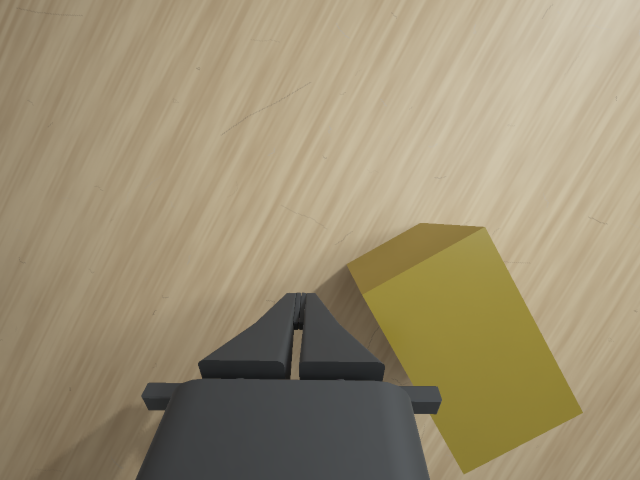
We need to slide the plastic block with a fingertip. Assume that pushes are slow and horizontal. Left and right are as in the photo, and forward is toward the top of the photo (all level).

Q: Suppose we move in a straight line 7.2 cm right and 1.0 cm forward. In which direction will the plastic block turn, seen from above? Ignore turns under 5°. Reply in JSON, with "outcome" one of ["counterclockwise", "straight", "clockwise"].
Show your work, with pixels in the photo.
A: The push goes from (301, 295) to (440, 277).
In the photo, it goes mostly right.
The center of mass is at (437, 321). Projected to the push's height, it's at (454, 337).
The push's line passes above the center of mass.
Pushing right, above the center of mass, turns it clockwise.
Answer: {"outcome": "clockwise"}
